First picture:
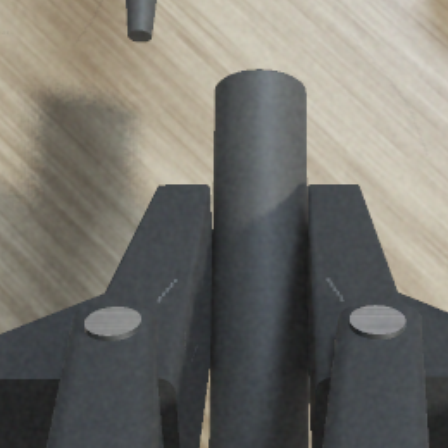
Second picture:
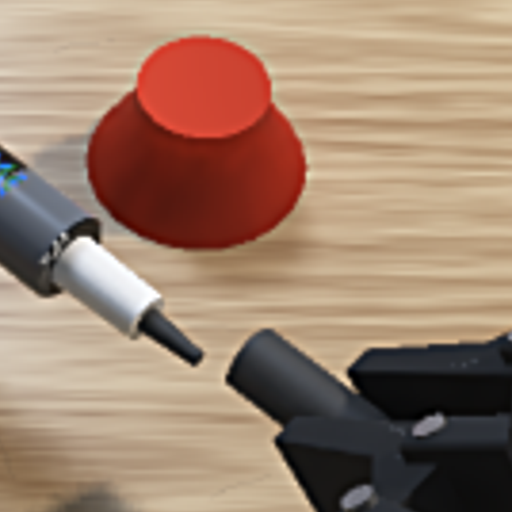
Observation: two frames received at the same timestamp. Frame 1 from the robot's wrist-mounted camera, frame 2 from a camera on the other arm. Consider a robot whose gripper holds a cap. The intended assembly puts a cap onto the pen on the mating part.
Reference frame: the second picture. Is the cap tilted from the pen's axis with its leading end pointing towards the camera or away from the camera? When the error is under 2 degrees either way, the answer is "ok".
ok
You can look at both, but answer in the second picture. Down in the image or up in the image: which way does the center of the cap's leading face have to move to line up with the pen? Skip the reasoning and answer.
Down
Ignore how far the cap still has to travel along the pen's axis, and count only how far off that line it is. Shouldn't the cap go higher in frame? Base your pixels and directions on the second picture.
No
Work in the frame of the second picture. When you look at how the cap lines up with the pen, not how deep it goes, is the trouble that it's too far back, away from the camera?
Yes
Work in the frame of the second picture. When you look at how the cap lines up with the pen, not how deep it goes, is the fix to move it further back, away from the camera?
No
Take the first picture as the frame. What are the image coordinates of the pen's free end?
(139, 36)
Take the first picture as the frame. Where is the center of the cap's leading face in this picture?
(260, 90)
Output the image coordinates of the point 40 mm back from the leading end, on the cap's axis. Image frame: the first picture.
(259, 414)
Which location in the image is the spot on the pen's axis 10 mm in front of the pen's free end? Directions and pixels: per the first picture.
(136, 120)
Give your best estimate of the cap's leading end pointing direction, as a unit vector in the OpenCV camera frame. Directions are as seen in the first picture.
[-0.01, -0.97, 0.25]
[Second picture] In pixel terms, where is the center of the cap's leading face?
(248, 355)
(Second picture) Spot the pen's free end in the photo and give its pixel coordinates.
(198, 359)
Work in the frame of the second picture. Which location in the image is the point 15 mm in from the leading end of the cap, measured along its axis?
(321, 411)
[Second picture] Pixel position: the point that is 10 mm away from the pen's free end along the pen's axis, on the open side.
(249, 398)
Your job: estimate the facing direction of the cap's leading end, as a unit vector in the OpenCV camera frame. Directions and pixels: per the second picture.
[-0.72, -0.59, 0.35]
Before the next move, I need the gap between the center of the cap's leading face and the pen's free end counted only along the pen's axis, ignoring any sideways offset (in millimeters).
0 mm
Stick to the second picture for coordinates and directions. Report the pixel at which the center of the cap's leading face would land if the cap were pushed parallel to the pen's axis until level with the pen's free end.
(247, 355)
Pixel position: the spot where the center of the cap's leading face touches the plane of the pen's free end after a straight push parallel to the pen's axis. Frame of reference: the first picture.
(260, 89)
